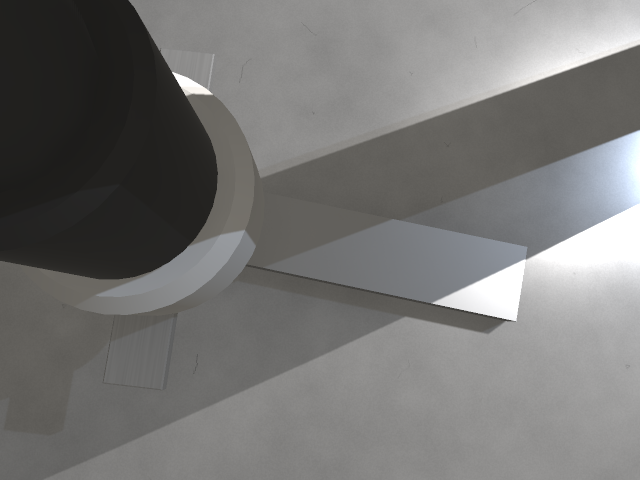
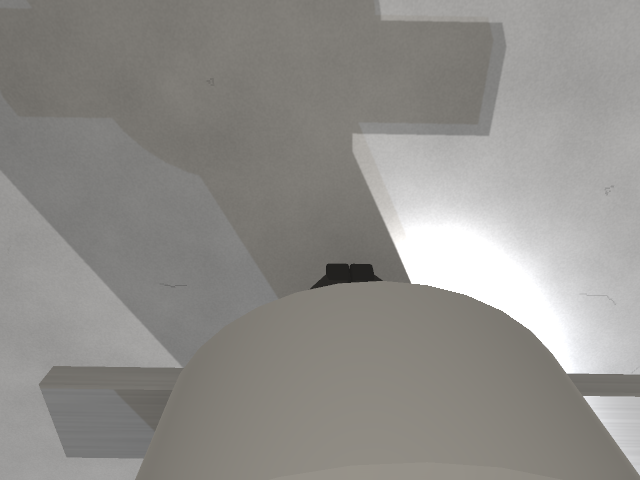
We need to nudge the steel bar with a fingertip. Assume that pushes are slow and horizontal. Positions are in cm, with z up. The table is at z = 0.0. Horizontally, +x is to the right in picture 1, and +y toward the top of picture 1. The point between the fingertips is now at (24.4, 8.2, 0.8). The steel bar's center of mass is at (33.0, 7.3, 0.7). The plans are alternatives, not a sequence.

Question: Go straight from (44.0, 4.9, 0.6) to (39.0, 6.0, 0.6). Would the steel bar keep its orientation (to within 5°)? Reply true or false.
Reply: true

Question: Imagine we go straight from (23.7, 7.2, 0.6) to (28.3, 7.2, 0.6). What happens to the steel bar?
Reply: It slides along with almost no turn.

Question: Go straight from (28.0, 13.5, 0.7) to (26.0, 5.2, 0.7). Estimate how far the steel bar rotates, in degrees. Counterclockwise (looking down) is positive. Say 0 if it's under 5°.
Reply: 37

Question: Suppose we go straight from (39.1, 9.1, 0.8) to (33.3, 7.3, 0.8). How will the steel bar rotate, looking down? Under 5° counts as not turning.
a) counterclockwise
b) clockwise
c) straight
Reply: b

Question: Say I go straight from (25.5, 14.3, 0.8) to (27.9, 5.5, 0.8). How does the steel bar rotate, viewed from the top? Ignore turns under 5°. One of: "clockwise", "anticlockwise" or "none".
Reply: anticlockwise

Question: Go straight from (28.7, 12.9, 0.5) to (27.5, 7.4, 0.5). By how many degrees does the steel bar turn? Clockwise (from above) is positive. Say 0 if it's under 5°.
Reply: -25

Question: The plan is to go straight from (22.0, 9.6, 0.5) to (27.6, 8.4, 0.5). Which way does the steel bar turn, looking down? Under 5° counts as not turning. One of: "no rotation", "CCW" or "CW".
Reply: no rotation

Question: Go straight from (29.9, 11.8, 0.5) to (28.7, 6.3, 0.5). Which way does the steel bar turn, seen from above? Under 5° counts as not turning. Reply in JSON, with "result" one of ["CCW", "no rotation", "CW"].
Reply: {"result": "CCW"}

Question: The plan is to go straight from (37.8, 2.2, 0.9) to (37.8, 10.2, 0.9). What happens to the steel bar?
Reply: It slides, and turns counterclockwise by about 45° (seen from above).

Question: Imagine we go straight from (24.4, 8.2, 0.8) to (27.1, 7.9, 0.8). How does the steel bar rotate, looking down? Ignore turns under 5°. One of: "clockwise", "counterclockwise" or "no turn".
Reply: no turn

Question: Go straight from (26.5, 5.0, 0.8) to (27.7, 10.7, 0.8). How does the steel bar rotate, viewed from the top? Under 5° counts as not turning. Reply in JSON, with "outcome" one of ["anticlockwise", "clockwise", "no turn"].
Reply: {"outcome": "clockwise"}
